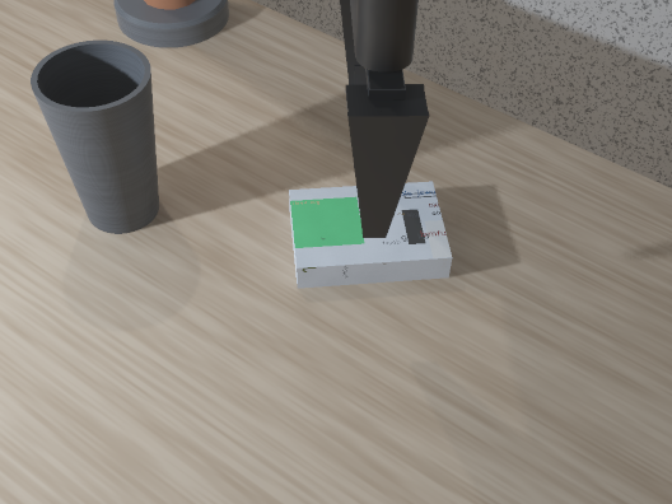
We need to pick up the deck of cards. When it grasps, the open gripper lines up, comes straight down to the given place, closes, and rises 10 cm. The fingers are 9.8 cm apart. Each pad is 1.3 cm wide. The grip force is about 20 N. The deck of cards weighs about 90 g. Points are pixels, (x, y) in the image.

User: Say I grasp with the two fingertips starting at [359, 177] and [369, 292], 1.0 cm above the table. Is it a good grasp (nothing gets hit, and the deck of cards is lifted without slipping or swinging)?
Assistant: Yes
